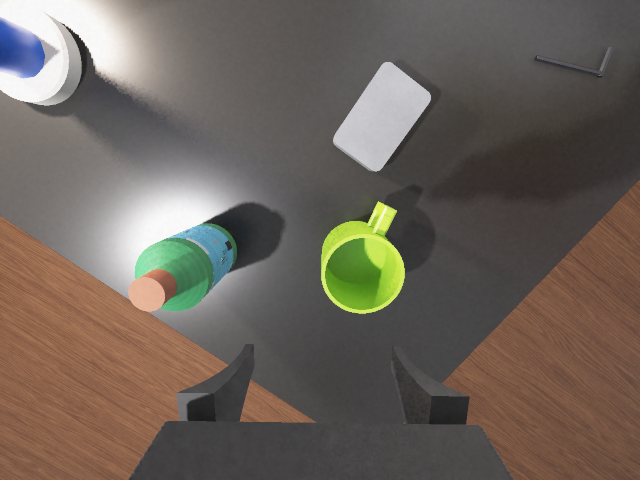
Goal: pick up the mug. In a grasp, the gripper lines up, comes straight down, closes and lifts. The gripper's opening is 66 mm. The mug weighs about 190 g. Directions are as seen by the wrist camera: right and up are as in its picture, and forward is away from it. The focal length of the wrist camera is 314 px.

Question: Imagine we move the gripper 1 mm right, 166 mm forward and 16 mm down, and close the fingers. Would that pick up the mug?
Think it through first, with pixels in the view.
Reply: Open fingertips: [289, 310] and [354, 311]
Their height above the table: 64 mm
Way in: a finger hits the mug at [359, 313].
Answer: No.

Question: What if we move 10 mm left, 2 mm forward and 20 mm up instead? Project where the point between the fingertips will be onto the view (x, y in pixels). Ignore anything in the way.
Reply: [301, 313]

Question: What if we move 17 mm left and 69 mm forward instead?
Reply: [297, 319]
